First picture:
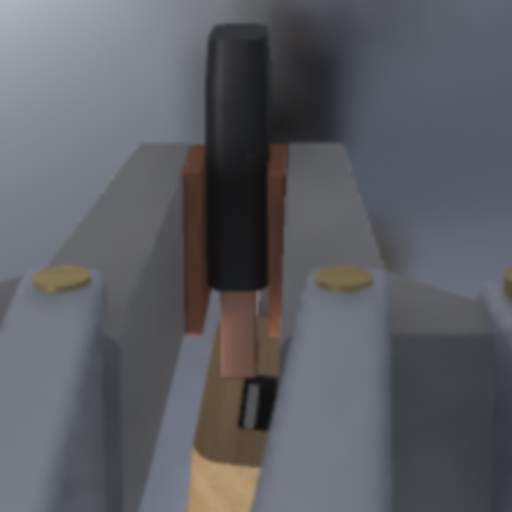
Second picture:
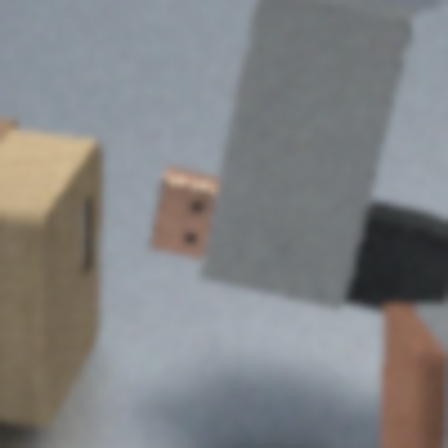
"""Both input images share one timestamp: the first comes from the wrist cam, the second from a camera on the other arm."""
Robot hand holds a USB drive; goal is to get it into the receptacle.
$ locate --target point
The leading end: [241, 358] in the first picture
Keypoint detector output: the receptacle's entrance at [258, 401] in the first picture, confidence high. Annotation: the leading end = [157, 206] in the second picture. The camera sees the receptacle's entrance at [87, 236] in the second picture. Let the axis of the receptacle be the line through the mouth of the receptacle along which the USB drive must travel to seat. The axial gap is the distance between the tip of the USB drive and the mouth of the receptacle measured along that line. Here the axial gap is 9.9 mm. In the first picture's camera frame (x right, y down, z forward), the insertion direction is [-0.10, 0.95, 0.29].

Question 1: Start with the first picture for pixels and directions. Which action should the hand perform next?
Swing the USB drive's tail end 6 deg right and 9 deg closer to the camera, pivoting on its leading end. Shift the USB drive 2.9 mm right and 4.8 mm farther from the camera. Then slide it straight in.

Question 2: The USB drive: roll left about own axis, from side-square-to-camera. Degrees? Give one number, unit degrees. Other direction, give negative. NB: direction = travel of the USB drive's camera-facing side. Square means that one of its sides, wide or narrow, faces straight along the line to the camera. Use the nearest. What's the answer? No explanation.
3
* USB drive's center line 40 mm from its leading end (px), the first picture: [239, 59]
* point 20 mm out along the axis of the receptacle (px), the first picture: [272, 274]
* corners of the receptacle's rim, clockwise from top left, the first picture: [244, 372], [278, 376], [273, 432], [236, 428]
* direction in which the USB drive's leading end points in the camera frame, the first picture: [0.00, 0.99, 0.13]
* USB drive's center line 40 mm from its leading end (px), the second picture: [429, 267]
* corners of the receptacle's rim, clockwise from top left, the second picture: [92, 191], [91, 265], [82, 281], [82, 205]
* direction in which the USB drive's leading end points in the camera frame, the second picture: [-0.97, -0.21, 0.12]
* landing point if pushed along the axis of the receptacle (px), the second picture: [92, 198]
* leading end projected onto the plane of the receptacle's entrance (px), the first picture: [234, 421]
